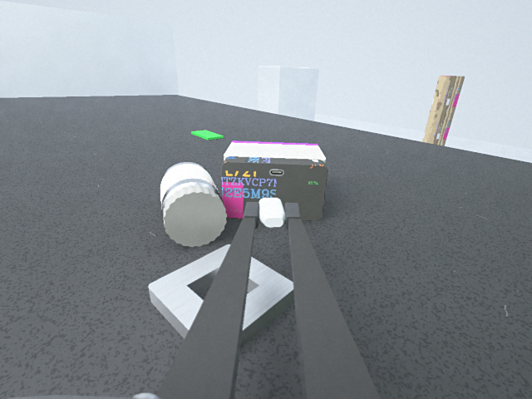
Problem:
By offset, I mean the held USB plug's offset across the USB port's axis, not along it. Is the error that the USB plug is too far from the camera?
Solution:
Yes
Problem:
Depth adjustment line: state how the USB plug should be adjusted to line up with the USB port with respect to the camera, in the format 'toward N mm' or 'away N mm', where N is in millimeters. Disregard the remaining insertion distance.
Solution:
toward 2.0 mm
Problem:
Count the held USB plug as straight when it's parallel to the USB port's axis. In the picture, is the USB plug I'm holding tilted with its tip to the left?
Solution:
Yes
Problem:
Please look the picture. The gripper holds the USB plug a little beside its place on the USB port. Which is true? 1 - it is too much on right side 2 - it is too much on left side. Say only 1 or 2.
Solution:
2
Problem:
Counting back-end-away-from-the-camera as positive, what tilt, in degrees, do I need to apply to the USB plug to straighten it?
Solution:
6.9 degrees
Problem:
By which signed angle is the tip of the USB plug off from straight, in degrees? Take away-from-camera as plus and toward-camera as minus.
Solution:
+6.9°
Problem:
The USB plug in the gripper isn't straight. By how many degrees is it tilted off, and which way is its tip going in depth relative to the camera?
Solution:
6.9°, tip away from the camera
